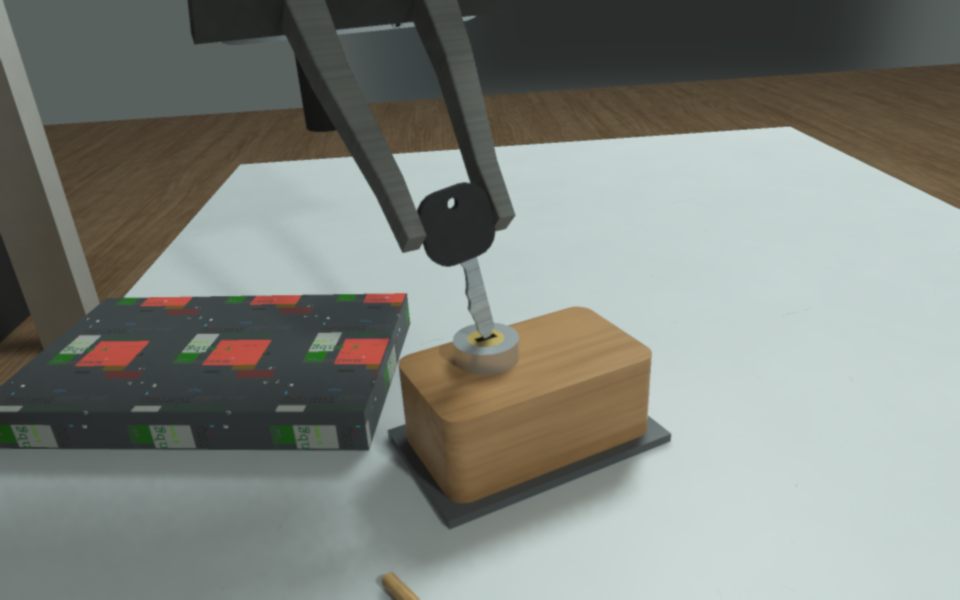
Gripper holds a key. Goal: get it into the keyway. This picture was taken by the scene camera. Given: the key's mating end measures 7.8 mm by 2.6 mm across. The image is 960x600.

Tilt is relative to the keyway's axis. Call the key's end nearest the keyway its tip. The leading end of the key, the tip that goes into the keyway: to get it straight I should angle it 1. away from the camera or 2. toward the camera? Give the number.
1

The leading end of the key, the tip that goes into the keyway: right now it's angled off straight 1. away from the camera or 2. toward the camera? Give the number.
2

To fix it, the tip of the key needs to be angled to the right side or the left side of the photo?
It needs to be angled to the left side.

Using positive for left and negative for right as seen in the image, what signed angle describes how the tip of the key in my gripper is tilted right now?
-10°
